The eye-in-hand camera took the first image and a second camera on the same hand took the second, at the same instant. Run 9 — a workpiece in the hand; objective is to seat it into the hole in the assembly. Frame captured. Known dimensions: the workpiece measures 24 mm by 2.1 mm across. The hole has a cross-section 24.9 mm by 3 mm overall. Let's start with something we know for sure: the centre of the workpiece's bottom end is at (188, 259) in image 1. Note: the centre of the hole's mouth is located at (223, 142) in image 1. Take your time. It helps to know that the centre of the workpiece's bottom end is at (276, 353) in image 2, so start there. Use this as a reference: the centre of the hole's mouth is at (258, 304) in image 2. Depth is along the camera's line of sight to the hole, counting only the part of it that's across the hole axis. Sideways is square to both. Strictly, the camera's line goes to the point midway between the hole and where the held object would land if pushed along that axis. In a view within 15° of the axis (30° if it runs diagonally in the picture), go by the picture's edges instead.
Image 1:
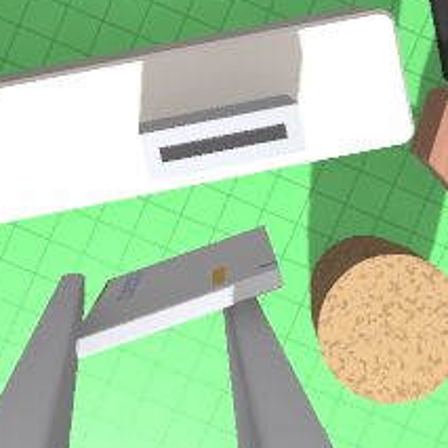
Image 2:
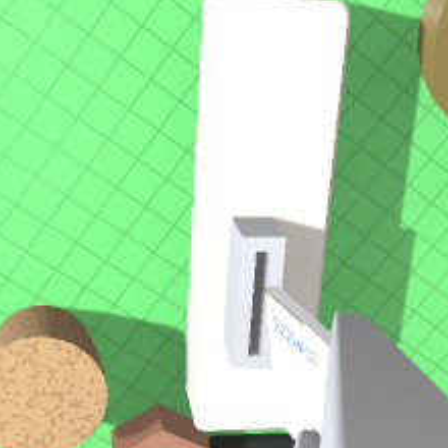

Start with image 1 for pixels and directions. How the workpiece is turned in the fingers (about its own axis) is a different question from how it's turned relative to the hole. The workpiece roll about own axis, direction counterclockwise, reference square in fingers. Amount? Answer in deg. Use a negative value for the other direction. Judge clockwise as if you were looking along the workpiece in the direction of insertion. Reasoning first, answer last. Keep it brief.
Across its leading end, its midline runs from (110, 286) to (266, 231)
Square in the fingers, that would run from (106, 257) to (272, 260)
So it's rolled about 20° counterclockwise
Answer: 20
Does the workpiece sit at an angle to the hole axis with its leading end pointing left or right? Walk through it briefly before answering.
Leading end at (188, 259)
30 mm back along its center line: (178, 309)
If it were straight, that would be at (205, 344)
The difference has a component of 26.8 px left
At about 8.99 px/mm, that's 26.8 / 8.99 = 3.0 mm
Its back end leans asin(3.0 / 30) = 6° that way, so its leading end points right
Answer: Right
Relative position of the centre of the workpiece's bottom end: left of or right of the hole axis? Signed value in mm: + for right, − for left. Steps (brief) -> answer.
Leading end at (188, 259), hole at (223, 142)
Gap along the axis ≈ 43.9 mm
Pushed straight in, it lands at (174, 187)
Its miss has a component of 49.2 px left
Scale that way ≈ 5.15 px/mm
Offset = 49.2 / 5.15 = 9.6 mm
Answer: -9.6
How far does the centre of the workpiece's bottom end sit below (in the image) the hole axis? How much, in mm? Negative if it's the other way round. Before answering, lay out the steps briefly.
Leading end at (188, 259), hole at (223, 142)
Gap along the axis ≈ 43.9 mm
Pushed straight in, it lands at (174, 187)
Its miss has a component of 44.2 px down in the image
Scale that way ≈ 5.12 px/mm
Offset = 44.2 / 5.12 = 8.6 mm
Answer: 8.6
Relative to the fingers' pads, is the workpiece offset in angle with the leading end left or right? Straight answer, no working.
Right
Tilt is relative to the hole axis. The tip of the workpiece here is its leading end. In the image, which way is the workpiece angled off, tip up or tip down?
Tip down
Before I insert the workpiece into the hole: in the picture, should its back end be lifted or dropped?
Dropped
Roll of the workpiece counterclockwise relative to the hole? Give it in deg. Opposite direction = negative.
9
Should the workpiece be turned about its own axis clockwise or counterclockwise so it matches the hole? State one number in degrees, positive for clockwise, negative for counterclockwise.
9
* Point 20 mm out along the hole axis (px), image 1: (235, 164)
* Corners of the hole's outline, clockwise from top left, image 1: (159, 147), (285, 122), (287, 138), (161, 162)
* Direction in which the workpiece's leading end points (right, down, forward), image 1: [0.08, 0.09, 0.99]
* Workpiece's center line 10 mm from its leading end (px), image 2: (300, 378)
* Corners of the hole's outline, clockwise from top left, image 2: (256, 251), (270, 251), (261, 355), (248, 355)
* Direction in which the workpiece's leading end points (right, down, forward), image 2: [-0.31, -0.29, 0.91]
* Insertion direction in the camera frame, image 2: [-0.16, -0.37, 0.92]
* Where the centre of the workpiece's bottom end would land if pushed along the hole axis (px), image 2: (232, 257)
